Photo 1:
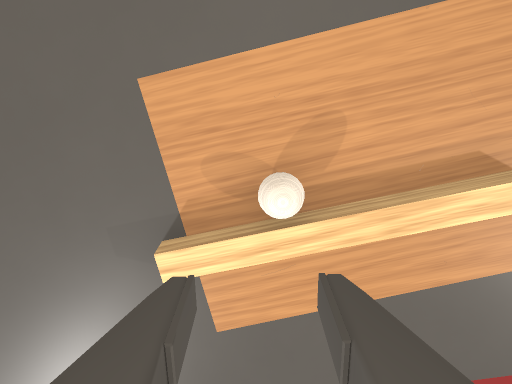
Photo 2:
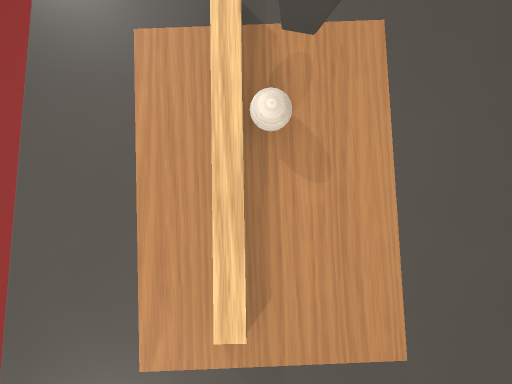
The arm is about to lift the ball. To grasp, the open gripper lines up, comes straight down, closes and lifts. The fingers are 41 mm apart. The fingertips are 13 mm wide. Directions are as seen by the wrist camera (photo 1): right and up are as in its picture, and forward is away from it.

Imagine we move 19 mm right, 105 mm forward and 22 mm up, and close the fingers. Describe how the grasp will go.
The fingers miss it, and close on air.

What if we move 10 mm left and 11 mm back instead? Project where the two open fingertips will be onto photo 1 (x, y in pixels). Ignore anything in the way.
[158, 302] and [292, 300]

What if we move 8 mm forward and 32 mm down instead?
[199, 375] and [313, 373]

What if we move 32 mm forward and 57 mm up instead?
[208, 138] and [304, 136]

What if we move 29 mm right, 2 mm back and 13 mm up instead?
[282, 254] and [406, 252]

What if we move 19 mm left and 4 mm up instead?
[139, 281] and [261, 279]

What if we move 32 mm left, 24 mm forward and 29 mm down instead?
[128, 346] and [229, 345]

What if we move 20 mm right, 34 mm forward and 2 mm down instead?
[255, 275] and [349, 273]
